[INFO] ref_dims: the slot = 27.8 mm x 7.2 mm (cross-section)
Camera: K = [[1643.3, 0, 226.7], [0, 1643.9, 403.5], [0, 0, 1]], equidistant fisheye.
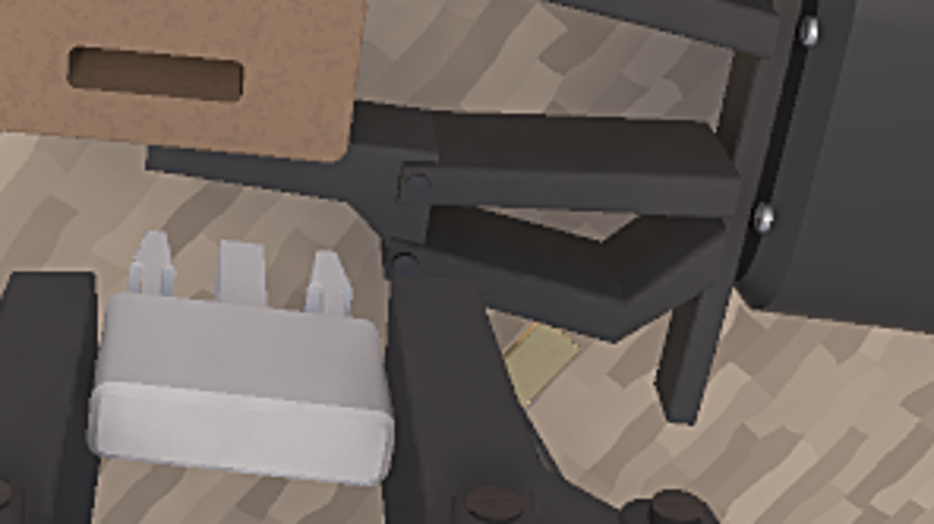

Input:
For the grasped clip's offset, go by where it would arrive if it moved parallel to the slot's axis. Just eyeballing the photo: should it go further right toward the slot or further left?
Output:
It should go further left.
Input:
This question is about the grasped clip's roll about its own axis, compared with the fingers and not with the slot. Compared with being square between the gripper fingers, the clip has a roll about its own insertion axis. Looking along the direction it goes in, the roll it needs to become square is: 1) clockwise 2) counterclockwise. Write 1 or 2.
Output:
2
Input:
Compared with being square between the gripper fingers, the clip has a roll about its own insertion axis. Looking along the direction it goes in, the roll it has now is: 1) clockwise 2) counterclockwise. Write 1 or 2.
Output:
1
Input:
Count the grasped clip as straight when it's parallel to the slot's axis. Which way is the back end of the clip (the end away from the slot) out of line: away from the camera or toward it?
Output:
Toward it
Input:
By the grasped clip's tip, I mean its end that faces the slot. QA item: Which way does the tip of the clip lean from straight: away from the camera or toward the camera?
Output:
The tip leans 3.5° away from the camera.
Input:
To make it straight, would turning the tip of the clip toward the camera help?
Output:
Yes
